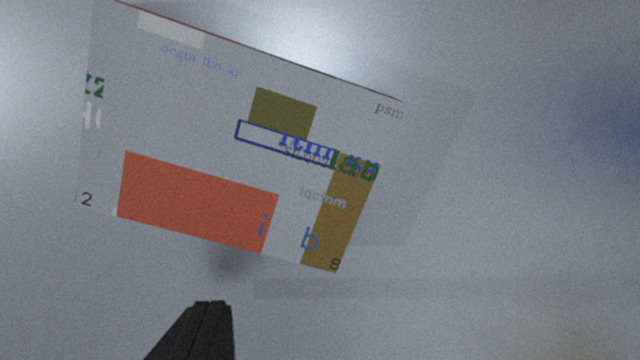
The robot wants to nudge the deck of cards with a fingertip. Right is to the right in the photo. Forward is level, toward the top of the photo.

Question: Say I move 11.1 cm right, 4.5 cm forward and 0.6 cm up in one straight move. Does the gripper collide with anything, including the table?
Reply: Yes

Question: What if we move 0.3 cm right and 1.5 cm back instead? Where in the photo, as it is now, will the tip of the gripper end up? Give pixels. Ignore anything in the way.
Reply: (223, 340)
